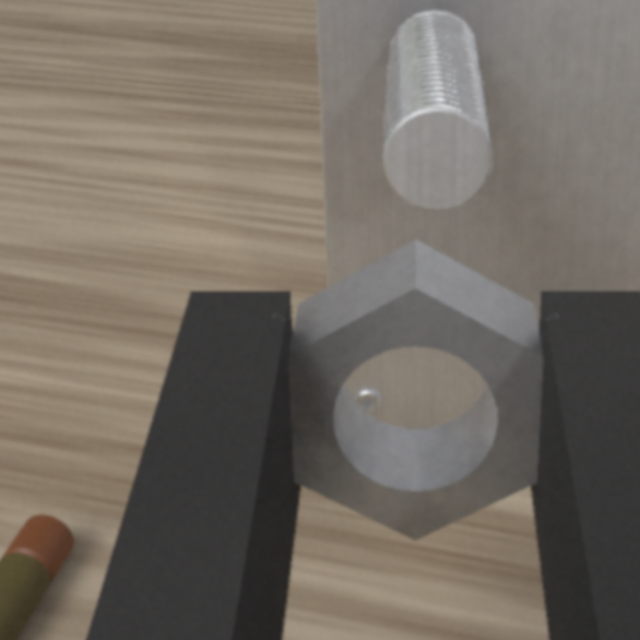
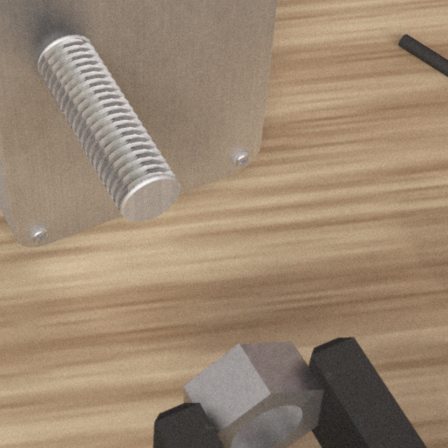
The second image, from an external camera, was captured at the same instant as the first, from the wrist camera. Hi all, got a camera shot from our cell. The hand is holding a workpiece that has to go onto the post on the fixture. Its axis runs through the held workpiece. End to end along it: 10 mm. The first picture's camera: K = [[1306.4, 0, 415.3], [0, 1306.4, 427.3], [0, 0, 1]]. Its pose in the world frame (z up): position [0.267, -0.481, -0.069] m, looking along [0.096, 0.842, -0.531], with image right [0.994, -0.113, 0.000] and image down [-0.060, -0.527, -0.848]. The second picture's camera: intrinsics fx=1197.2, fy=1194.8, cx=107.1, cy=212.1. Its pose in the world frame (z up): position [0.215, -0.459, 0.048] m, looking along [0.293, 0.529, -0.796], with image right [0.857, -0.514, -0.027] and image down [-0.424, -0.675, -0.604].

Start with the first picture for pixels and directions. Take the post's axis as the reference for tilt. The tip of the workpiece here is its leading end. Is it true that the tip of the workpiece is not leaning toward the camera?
Yes
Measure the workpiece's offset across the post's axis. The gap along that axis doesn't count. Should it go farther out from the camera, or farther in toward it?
Farther in toward the camera, 4.2 mm.
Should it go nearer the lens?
Yes
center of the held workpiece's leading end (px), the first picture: x=416, y=363
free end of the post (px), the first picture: x=437, y=161
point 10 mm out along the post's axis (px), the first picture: x=438, y=197
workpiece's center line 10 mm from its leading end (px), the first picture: x=415, y=419
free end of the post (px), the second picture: x=151, y=200
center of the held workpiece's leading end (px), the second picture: x=236, y=380
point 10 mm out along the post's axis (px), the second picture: x=177, y=242
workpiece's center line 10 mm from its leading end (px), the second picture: x=266, y=430
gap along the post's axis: 36.1 mm
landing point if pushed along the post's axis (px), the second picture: x=140, y=219
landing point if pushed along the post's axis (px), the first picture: x=417, y=199
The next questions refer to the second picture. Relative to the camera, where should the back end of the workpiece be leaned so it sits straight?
Away from the camera
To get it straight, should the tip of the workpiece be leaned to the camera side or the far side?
Lean it 3° to the camera side.
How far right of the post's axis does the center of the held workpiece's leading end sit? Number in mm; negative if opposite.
-3.4
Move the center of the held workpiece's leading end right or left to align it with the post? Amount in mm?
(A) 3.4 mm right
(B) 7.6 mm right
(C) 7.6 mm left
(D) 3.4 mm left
A
